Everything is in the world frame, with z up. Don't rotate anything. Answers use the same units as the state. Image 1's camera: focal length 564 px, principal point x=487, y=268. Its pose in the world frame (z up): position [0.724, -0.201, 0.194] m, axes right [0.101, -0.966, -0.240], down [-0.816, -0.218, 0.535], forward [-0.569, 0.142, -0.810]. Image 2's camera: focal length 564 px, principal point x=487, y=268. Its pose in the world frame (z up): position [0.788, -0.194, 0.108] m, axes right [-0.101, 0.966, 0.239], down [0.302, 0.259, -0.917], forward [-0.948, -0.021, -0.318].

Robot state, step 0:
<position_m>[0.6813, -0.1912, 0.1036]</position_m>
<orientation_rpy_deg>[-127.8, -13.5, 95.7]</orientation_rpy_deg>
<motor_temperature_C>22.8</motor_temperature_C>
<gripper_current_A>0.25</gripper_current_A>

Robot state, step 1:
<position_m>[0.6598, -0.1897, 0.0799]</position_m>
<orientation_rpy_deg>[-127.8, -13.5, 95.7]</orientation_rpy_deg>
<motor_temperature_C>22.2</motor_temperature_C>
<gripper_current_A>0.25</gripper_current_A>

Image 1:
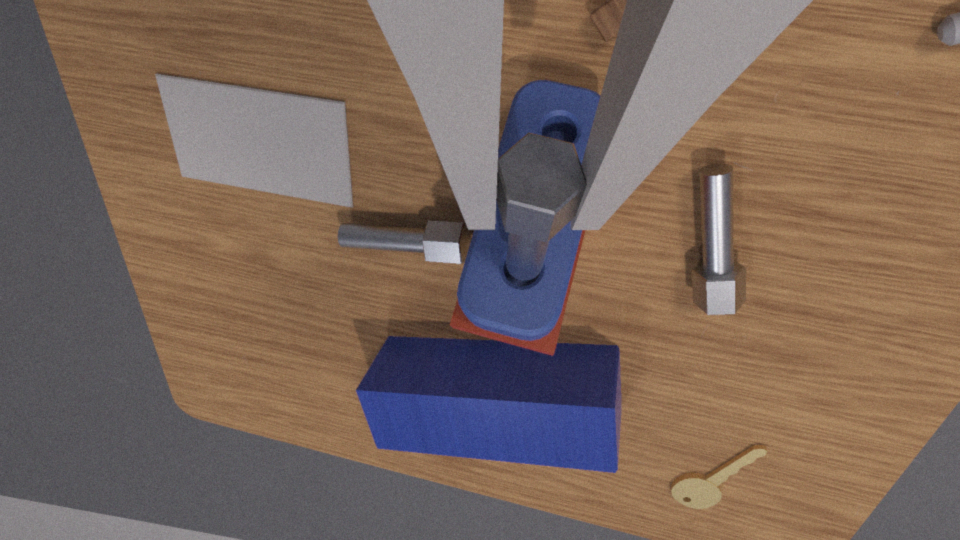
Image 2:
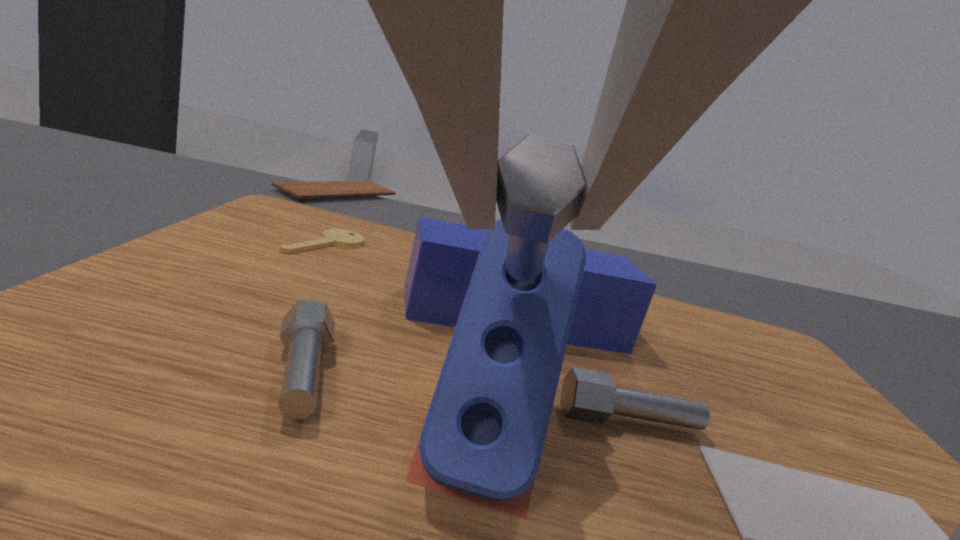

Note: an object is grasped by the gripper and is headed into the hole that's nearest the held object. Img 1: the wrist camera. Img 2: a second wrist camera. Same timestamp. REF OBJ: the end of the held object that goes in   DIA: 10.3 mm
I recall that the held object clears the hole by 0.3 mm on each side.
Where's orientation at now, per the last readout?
[-127.8, -13.5, 95.7]
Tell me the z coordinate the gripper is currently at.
0.0799
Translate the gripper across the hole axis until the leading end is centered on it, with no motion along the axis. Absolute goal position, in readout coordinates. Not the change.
[0.6597, -0.1890, 0.0800]
